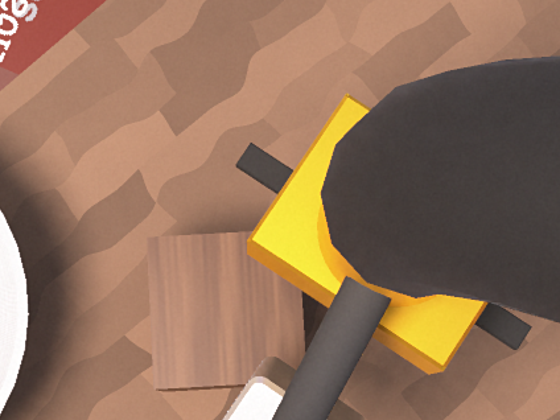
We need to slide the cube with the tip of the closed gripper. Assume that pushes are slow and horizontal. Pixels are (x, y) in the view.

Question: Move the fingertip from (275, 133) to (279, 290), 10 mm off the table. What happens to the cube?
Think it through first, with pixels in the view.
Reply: In the view, it goes mostly down.
The center of mass is at (227, 314).
The push's line passes right of the center of mass.
Pushing down, right of the center of mass, turns it clockwise.
Answer: It slides, and turns clockwise by about 35° (seen from above).
